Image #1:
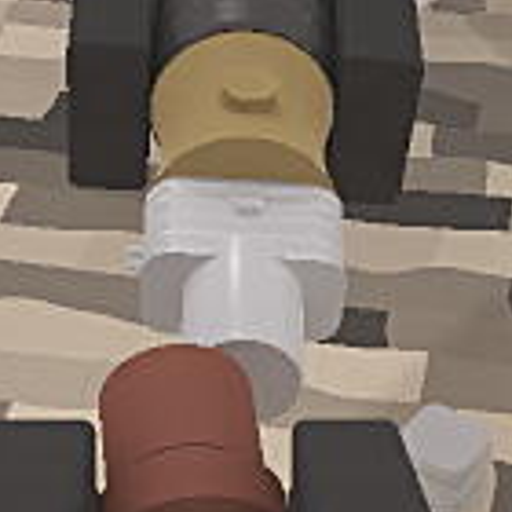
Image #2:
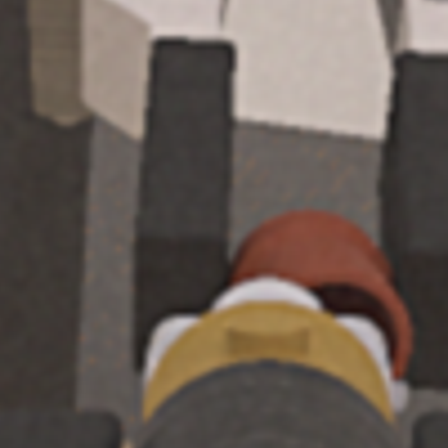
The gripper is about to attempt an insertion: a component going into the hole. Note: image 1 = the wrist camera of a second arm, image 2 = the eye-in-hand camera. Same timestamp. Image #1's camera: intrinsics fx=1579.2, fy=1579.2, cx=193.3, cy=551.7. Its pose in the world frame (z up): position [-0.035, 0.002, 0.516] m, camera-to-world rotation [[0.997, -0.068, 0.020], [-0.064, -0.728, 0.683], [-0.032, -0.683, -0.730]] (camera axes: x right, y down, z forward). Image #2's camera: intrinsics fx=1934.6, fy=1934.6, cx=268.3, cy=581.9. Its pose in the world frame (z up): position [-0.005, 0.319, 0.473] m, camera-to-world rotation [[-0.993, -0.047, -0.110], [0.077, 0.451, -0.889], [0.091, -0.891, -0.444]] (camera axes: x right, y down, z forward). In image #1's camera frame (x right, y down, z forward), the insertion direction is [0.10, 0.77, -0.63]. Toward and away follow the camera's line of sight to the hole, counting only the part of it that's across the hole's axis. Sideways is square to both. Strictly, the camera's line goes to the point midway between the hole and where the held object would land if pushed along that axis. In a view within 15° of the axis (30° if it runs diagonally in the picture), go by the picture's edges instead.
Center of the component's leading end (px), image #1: (242, 383)
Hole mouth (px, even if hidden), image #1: (174, 397)
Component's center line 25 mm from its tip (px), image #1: (242, 230)
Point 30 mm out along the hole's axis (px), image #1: (150, 215)
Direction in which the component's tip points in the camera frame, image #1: [-0.02, 0.78, -0.63]
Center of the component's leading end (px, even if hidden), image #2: (267, 341)
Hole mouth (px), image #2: (335, 344)
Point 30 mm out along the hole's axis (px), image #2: (385, 434)
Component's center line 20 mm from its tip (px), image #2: (267, 398)
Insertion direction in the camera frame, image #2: [-0.12, -0.39, 0.92]
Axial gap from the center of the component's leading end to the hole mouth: 0.9 mm
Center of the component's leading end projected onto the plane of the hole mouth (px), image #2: (266, 339)
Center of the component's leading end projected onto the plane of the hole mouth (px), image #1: (243, 389)
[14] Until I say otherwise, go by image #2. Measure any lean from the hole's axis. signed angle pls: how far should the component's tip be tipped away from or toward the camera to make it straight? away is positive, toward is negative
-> -3°
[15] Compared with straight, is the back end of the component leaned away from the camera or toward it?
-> Toward the camera
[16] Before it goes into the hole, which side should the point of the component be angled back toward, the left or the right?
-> It should be angled back toward the left.
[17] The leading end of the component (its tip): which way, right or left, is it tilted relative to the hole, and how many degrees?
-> Right, 6°
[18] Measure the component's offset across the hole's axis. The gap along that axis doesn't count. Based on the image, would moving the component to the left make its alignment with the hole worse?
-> Yes
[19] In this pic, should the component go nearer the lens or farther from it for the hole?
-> Farther
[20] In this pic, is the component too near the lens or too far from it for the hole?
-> Too near
